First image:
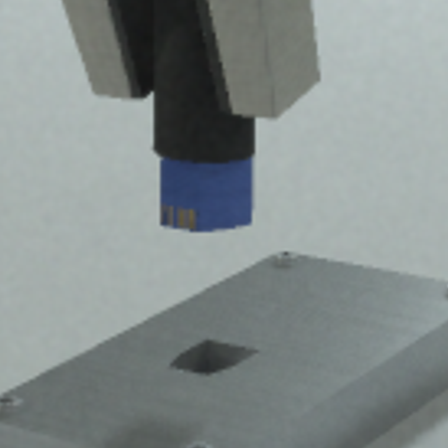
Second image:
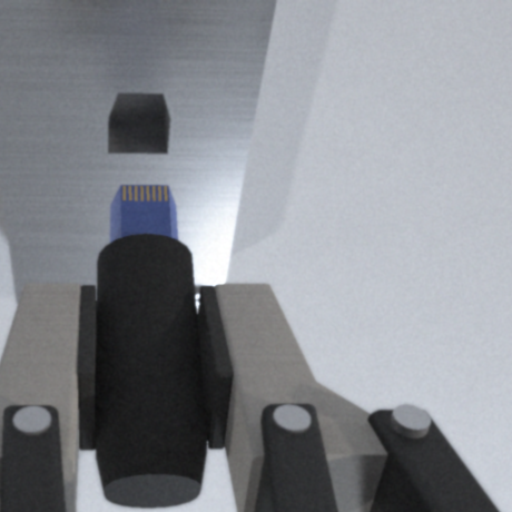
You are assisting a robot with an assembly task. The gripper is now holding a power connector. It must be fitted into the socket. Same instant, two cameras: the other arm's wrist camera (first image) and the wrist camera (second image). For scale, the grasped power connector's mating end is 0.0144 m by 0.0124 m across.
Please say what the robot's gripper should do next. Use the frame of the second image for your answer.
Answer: Tilt the power connector's rear end 9 degrees toward the viewer, pivoting on its tip. Shift the power connector 0.08 cm toward the viewer. Then slide it straight in.
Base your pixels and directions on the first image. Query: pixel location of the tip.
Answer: (202, 224)
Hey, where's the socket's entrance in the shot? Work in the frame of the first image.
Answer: (210, 358)
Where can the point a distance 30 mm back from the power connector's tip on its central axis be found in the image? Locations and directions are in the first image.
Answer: (205, 55)
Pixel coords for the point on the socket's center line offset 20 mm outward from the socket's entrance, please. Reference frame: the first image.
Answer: (202, 258)
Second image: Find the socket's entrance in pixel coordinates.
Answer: (139, 124)
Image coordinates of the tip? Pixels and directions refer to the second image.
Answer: (142, 209)
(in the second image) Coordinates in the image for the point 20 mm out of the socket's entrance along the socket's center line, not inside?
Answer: (142, 185)
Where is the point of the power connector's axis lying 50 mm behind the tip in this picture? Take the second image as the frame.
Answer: (151, 464)
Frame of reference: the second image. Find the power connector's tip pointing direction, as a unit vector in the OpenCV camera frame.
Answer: [-0.02, -0.84, 0.54]
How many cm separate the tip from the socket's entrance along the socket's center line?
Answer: 2.62 cm
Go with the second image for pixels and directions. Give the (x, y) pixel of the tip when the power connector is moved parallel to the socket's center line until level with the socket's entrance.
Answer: (138, 127)
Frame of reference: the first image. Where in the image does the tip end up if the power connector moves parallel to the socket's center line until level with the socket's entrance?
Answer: (213, 356)
